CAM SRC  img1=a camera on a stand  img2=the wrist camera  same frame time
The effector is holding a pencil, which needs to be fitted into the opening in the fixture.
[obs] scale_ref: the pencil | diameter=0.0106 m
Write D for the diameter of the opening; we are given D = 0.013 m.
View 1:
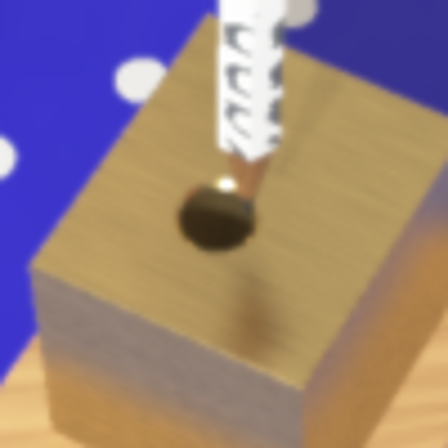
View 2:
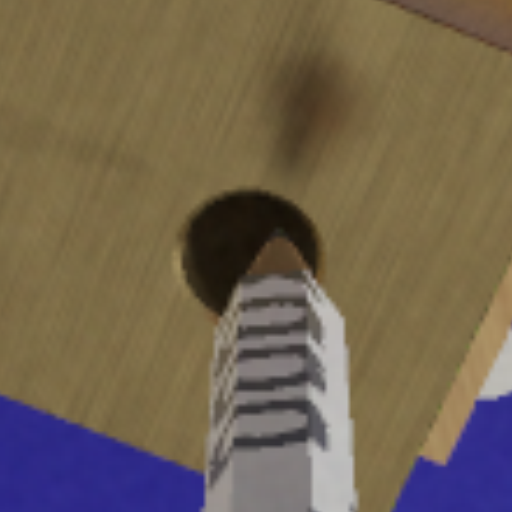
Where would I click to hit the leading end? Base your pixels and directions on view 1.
(247, 211)

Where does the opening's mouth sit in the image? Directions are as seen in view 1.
(217, 216)

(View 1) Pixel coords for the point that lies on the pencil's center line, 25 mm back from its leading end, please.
(249, 129)

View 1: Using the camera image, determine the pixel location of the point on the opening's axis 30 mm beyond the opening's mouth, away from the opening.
(212, 109)

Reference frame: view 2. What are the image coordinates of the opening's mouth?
(249, 261)

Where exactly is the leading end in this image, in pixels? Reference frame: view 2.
(279, 233)

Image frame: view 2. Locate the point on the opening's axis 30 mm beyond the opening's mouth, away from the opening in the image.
(225, 388)

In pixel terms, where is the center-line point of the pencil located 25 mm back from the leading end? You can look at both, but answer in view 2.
(279, 328)

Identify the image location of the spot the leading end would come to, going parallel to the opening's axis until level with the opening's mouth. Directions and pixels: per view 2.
(283, 206)

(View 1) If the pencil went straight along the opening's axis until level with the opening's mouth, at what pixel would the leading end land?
(248, 235)

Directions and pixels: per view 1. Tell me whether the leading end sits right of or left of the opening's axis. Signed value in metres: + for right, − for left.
0.005

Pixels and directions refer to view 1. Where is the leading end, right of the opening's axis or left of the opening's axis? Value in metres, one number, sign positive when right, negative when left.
0.005

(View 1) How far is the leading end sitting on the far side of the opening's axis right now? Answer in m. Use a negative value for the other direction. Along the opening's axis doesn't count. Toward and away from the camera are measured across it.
-0.004

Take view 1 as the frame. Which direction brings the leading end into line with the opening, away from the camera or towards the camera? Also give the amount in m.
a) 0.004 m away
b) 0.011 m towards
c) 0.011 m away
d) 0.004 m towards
a

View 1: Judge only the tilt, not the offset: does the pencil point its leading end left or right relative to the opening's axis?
left

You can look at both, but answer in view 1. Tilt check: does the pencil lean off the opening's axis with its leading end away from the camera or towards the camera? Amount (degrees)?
4° away

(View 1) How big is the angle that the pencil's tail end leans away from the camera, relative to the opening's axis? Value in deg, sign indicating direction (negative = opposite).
-4

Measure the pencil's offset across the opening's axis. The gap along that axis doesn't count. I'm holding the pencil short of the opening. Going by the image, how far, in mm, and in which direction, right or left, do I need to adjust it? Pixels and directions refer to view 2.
2 mm, left

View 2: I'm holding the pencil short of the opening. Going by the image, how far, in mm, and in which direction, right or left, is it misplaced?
2 mm, right

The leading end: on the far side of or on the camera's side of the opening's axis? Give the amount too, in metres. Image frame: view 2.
0.006 m to the camera's side

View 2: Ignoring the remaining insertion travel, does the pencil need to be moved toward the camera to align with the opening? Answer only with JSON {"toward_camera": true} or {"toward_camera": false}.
{"toward_camera": false}

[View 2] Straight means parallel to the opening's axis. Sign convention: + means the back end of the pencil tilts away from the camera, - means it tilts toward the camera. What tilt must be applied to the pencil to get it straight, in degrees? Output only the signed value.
+3

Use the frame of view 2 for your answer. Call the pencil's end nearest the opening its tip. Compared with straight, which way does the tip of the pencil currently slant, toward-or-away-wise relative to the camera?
Away from the camera

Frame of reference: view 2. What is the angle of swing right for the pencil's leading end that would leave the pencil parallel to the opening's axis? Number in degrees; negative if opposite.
3

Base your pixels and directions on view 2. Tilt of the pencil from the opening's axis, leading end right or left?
left
